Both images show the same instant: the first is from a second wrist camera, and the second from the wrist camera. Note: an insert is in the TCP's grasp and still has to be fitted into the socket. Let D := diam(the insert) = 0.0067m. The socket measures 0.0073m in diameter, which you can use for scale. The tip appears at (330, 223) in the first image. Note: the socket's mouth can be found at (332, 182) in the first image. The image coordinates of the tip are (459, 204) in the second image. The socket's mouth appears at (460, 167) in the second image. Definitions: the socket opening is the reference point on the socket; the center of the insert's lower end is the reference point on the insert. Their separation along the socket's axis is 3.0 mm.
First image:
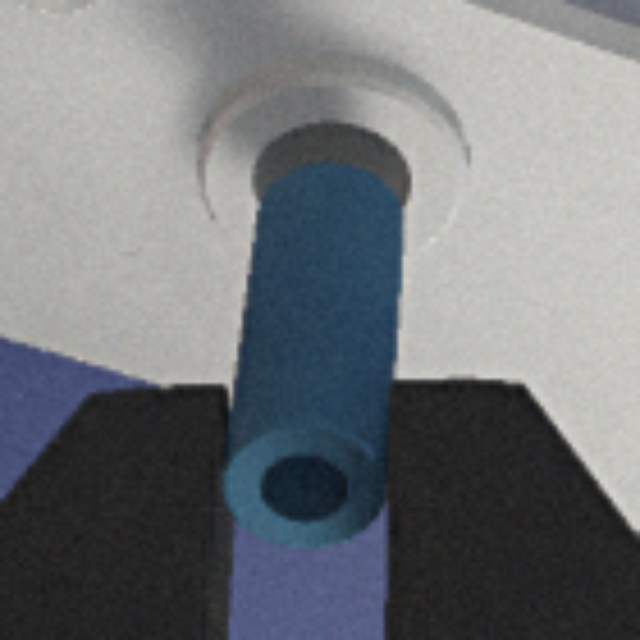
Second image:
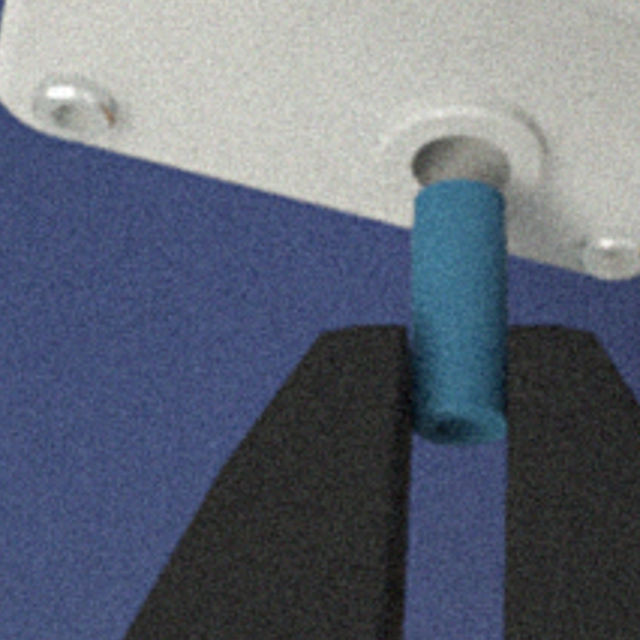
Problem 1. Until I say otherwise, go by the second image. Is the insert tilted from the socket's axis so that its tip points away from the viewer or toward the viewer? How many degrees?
toward, 5 degrees

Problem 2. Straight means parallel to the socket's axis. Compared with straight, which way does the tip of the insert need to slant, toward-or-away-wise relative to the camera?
Away from the camera

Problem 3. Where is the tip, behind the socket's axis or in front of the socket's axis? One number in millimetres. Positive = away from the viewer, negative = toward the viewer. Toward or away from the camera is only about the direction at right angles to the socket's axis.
0.3

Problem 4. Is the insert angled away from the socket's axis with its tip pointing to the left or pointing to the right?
left
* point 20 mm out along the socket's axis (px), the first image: (314, 516)
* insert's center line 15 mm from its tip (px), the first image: (308, 448)
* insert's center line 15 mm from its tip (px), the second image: (461, 396)
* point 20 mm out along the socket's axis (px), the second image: (455, 411)
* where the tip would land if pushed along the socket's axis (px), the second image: (460, 170)
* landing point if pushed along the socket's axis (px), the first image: (333, 178)

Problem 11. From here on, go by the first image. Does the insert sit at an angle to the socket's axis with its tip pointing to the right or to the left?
right

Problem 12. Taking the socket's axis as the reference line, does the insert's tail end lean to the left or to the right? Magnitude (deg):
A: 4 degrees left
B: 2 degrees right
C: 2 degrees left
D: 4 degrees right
C
